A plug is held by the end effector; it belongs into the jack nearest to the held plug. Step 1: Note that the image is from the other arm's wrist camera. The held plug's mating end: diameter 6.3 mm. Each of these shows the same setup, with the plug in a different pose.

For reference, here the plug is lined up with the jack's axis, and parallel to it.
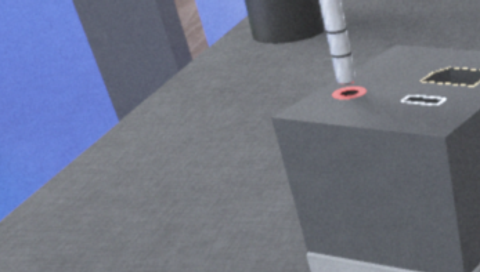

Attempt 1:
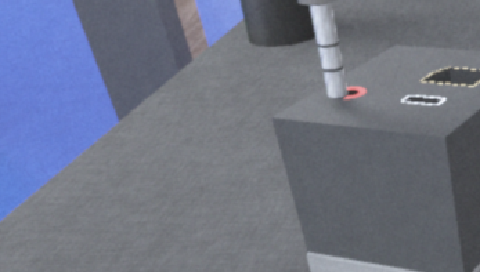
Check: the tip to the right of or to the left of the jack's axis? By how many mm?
left, 4 mm
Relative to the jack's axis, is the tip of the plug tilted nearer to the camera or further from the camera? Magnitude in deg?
0 deg
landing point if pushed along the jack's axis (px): [339, 102]

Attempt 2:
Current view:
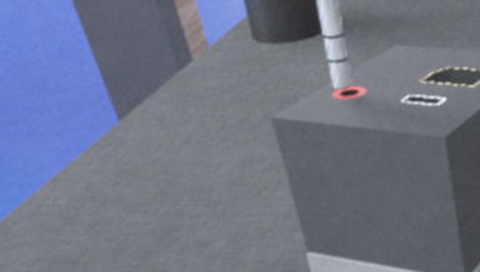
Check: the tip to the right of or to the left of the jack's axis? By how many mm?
left, 2 mm
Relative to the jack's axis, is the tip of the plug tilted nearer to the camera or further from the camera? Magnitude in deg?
nearer, 1 deg
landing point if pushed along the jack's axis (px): [344, 93]

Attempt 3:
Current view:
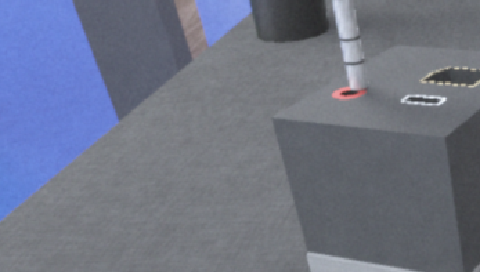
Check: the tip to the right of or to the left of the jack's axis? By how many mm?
right, 4 mm
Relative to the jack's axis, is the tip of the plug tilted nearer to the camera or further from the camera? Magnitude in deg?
0 deg
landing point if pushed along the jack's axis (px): [360, 89]

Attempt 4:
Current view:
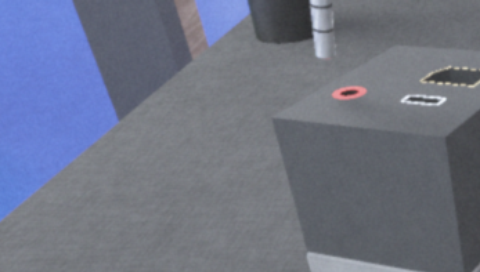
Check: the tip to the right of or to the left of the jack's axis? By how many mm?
left, 5 mm
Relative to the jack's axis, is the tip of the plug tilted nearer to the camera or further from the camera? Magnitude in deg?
further, 8 deg
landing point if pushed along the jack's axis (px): [333, 92]
